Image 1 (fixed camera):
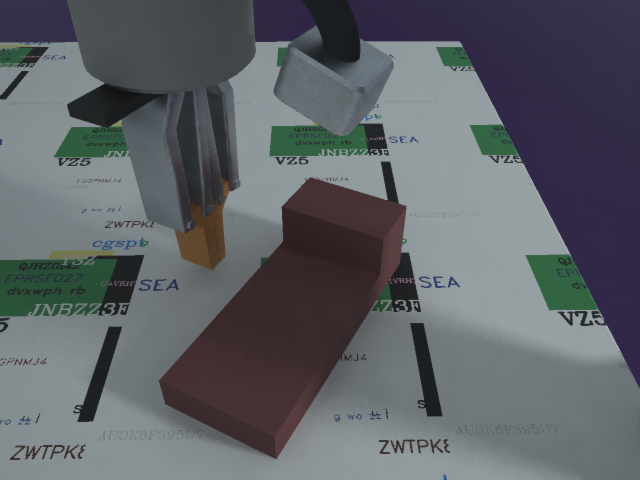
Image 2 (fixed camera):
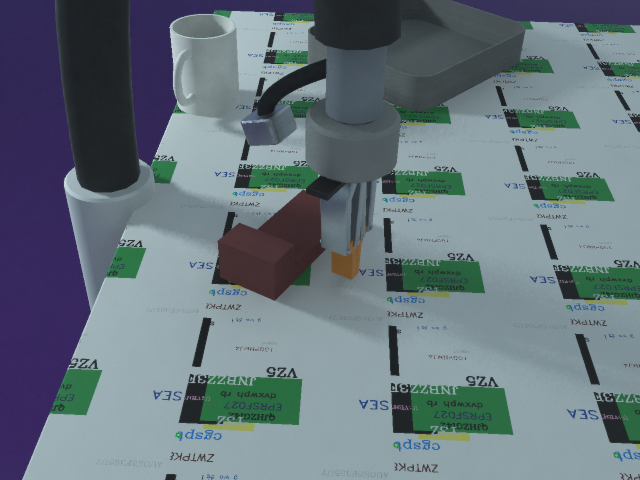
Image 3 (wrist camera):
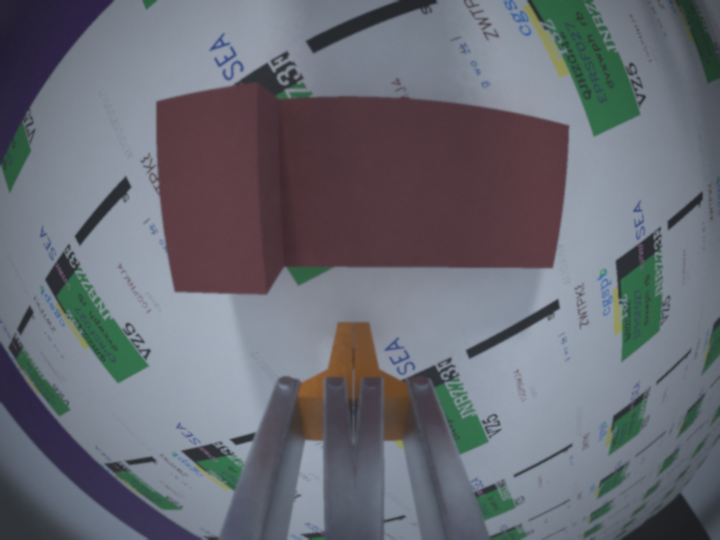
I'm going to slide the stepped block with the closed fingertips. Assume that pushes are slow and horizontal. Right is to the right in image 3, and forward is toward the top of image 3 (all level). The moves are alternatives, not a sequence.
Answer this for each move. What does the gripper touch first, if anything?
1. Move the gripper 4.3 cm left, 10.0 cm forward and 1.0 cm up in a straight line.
The stepped block
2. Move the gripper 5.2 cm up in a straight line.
Nothing
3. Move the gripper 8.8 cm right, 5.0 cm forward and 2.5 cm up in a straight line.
Nothing
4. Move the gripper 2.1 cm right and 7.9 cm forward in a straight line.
The stepped block
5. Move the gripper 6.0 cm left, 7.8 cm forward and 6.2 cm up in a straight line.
The stepped block
